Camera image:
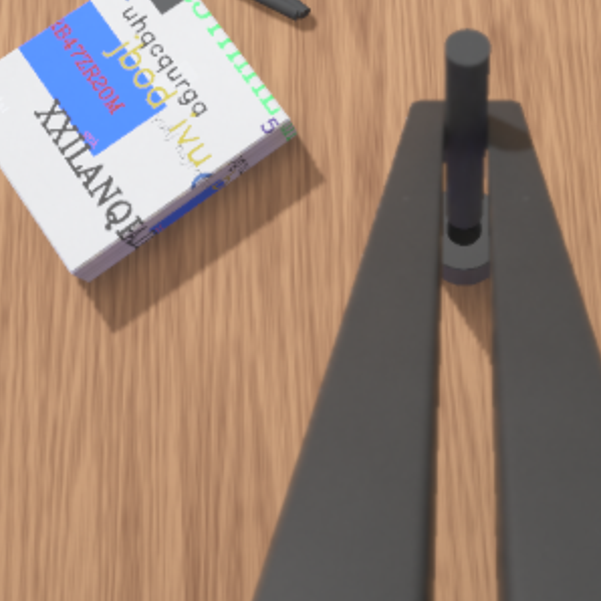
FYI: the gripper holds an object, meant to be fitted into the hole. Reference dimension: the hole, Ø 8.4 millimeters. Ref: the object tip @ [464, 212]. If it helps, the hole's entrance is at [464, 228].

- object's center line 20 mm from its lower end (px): [465, 152]
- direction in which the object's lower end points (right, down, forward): [-0.01, 0.55, 0.83]
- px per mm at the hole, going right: 4.3
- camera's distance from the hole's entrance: 25.8 cm
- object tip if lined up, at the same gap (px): [463, 167]
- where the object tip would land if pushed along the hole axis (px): [464, 264]
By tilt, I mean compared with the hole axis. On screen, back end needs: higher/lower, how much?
Lower, 17.7°
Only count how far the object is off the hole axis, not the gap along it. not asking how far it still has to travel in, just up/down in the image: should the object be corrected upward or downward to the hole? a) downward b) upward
b
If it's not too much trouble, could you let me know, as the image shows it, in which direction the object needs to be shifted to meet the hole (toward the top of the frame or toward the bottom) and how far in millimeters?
Toward the top of the frame, 8.3 mm
